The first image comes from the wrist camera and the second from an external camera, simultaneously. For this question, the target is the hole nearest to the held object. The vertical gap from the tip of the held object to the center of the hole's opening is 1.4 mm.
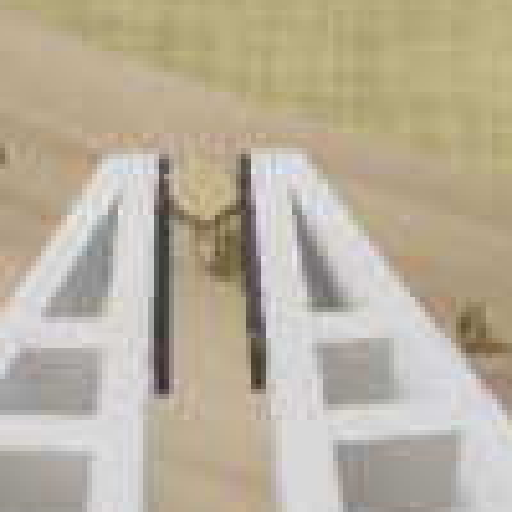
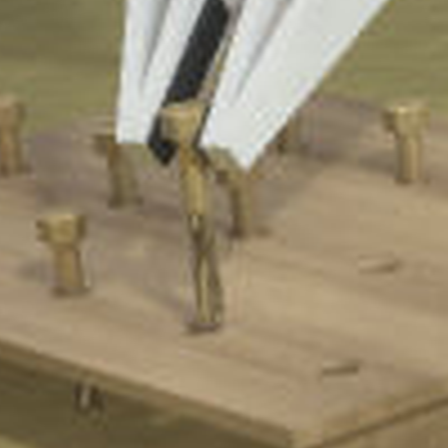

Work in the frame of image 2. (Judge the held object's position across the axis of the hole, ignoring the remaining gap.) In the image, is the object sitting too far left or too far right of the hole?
Right
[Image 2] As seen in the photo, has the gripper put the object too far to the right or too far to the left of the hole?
It has put it too far to the right.
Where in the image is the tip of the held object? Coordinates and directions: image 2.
x=211, y=315
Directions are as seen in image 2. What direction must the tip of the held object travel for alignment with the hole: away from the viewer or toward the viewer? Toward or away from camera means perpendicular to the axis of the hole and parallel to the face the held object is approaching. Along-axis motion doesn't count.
away
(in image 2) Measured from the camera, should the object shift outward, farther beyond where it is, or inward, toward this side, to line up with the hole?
Outward
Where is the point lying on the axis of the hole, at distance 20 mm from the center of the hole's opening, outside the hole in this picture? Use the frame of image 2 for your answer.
x=173, y=144
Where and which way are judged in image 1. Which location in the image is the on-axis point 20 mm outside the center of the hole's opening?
x=233, y=198
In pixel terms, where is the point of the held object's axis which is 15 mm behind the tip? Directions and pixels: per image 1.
x=204, y=211
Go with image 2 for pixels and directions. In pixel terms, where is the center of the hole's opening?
x=199, y=327
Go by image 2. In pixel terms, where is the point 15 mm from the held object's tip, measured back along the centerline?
x=194, y=178
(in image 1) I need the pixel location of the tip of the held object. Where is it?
x=206, y=247
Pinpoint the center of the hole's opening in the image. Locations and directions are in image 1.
x=226, y=251
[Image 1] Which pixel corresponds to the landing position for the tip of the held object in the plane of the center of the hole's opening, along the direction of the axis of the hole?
x=206, y=251
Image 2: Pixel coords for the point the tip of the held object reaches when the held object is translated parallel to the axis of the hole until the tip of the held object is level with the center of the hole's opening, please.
x=213, y=328
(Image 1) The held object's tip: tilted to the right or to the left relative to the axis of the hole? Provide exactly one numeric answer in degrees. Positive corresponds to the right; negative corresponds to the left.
0.7
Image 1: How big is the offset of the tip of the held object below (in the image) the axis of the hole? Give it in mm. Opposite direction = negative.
-0.1
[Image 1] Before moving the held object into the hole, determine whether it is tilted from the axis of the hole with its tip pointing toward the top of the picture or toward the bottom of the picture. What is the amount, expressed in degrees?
0.7° up
